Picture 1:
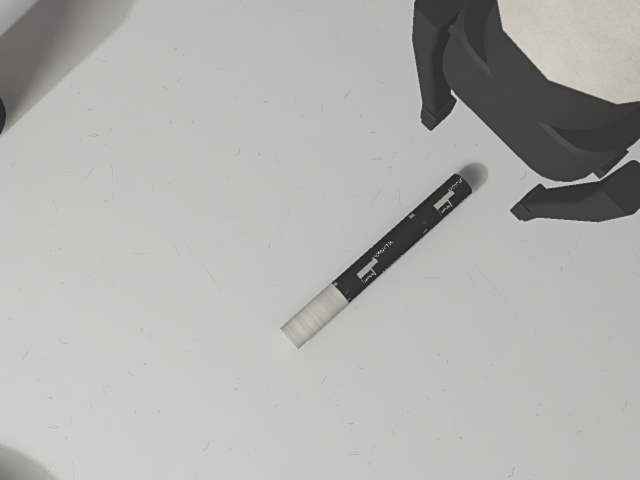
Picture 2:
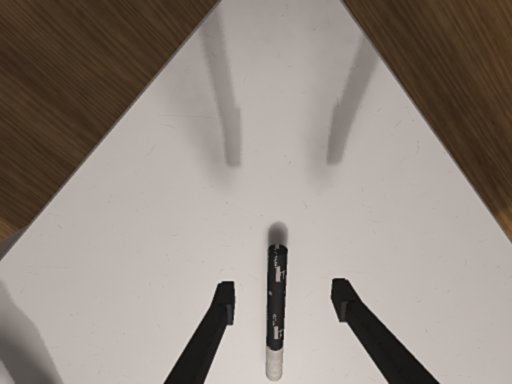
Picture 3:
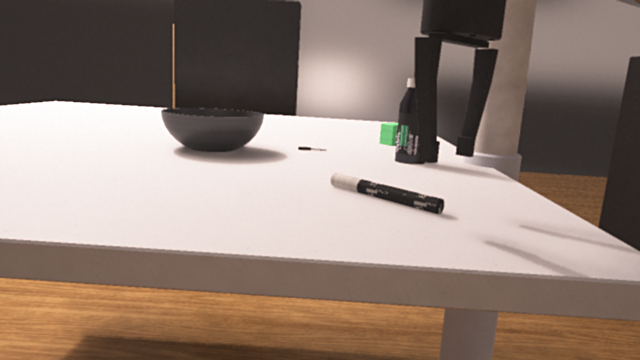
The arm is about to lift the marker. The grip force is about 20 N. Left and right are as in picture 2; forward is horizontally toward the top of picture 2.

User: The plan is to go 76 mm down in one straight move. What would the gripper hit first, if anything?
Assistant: The table
